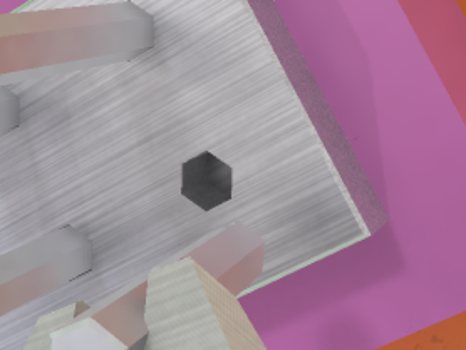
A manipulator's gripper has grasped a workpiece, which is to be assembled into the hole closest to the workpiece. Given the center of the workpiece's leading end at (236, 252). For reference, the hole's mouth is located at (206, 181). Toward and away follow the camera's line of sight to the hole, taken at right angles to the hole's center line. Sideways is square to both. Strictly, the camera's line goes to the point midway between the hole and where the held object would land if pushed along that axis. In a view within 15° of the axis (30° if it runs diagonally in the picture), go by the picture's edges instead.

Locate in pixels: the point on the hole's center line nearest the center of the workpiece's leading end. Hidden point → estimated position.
(164, 200)

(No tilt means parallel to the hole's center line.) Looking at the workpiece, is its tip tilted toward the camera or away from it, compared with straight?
away

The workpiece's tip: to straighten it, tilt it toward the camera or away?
Toward, by 7°.

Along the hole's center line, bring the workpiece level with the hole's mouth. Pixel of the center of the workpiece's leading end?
(274, 227)

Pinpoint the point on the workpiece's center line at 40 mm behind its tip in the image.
(129, 332)

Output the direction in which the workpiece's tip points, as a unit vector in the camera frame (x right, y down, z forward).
[0.31, -0.06, 0.95]

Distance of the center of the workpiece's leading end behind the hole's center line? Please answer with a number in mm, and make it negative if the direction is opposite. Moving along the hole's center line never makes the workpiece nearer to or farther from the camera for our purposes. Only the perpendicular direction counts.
-5.1

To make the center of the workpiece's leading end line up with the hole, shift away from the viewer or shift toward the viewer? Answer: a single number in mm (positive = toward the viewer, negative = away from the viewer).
-5.1

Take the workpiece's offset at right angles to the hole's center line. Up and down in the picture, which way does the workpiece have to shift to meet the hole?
Up

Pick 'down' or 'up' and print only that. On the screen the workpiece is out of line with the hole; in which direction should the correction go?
up
